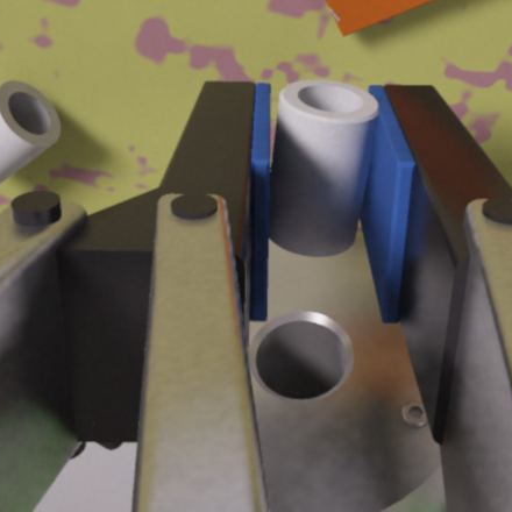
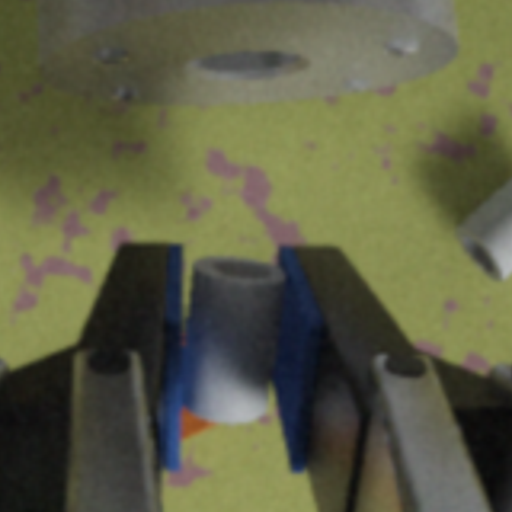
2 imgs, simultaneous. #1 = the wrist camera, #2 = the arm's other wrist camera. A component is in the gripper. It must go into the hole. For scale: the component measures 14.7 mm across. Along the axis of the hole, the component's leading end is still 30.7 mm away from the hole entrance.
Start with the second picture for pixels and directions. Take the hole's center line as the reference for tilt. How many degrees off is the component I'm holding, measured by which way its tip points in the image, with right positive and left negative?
11°
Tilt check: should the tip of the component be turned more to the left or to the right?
left
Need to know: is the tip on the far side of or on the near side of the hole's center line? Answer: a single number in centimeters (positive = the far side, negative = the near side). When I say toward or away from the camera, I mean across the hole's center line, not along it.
+0.23
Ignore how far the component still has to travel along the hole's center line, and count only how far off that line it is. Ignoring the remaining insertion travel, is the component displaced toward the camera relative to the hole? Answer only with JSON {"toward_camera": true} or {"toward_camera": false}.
{"toward_camera": false}
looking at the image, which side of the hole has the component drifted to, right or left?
left
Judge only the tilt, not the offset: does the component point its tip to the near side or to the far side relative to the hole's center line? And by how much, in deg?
13 degrees to the near side
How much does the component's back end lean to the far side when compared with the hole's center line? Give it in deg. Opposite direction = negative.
+13
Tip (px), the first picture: [309, 229]
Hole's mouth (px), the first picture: [301, 354]
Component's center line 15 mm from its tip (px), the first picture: [322, 146]
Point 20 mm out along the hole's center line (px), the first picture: [297, 285]
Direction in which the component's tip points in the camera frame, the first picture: [-0.11, 0.87, 0.47]
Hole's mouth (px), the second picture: [246, 66]
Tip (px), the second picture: [240, 269]
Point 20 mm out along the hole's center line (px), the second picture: [254, 197]
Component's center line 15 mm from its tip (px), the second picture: [228, 359]
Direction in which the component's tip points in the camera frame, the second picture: [0.11, -0.94, -0.33]
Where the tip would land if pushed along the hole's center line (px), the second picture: [228, 71]
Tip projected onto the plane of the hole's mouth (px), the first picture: [314, 342]
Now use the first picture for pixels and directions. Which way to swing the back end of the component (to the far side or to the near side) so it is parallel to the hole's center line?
Near side
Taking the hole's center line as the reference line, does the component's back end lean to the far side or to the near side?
Far side
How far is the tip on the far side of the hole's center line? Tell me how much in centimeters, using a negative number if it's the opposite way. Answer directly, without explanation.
+0.25
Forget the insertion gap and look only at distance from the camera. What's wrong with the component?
Too far from the camera.
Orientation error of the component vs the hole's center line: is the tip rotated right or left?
Left
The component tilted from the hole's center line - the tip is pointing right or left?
Left
